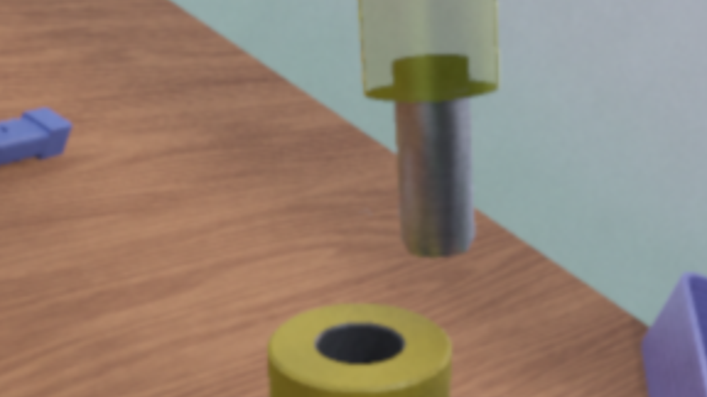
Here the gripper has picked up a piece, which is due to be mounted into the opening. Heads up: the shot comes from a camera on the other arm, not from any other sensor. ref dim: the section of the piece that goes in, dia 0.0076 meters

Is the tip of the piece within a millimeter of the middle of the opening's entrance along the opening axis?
no
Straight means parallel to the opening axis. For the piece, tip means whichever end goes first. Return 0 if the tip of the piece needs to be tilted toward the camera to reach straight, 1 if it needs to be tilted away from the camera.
1
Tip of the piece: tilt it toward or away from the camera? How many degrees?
Away, 10°
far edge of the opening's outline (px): (361, 323)
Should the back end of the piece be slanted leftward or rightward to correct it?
It should be slanted rightward.
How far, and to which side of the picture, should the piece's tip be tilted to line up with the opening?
4° to the left
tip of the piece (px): (438, 249)
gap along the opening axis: 6.4 mm
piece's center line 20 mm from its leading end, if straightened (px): (444, 59)
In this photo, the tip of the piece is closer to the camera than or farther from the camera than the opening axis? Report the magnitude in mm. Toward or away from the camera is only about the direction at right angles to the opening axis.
farther, 8.6 mm
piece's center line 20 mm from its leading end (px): (429, 51)
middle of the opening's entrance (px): (359, 343)
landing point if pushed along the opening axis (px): (436, 305)
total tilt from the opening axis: 11°
